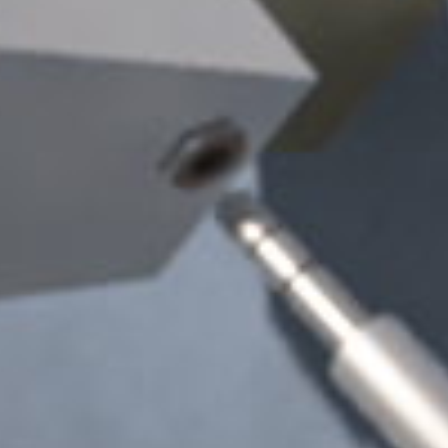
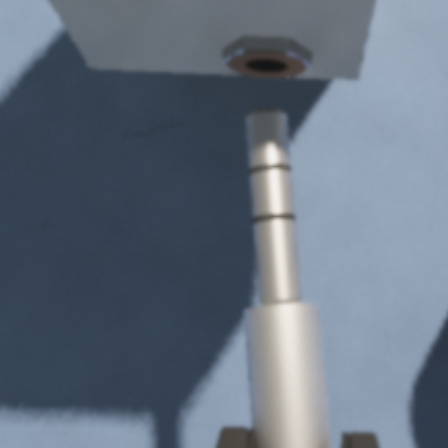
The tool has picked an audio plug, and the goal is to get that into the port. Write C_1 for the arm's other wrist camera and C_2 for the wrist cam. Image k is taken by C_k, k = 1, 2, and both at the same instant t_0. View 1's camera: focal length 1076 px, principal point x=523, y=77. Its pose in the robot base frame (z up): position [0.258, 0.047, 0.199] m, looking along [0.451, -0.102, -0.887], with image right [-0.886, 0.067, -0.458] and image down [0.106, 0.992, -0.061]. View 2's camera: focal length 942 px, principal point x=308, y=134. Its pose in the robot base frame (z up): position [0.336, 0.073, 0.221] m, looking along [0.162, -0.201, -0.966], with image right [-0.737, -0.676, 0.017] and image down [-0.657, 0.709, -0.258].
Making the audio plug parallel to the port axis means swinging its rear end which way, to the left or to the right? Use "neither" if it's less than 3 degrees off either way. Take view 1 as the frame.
Left
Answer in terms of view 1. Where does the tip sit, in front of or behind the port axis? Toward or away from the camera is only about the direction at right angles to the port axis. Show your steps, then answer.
View 1: tip at x=228, y=202, port at x=210, y=161
View 2: tip at x=265, y=111, port at x=266, y=65
Let g be the gap along the axis, d the offset away from view 1's camera, and s the offset to the right in view 1
s ≈ -1.2 mm
In view 1 it looks 6.3 mm out along the axis: 0.88 g + 0.48 d = 6.3
In view 2 it looks 0.2 mm across the axis (right is positive): -0.53 d + 0.85 s = 0.2
Solving: g = 8.4 mm, d = -2.3 mm
Final answer: In front
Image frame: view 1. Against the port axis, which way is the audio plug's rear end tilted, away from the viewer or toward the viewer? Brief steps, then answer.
Tip at x=228, y=202
30 mm back along its center line: x=363, y=346
If it were straight, that would be at x=346, y=366
The difference has a component of 3.8 px toward the viewer
At about 2.1 px/mm, that's 3.8 / 2.1 = 1.8 mm
Its rear end leans asin(1.8 / 30) = 3° that way, so its tip points away from the viewer
Final answer: Toward
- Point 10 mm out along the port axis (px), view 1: x=245, y=210
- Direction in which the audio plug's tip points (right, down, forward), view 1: [-0.71, -0.59, 0.39]
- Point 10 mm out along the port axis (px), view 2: x=263, y=125
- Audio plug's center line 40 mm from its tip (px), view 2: x=286, y=377
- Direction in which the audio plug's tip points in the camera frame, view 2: [-0.09, -0.97, 0.24]
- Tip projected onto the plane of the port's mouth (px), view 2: x=268, y=60
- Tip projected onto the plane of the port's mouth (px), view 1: x=198, y=159
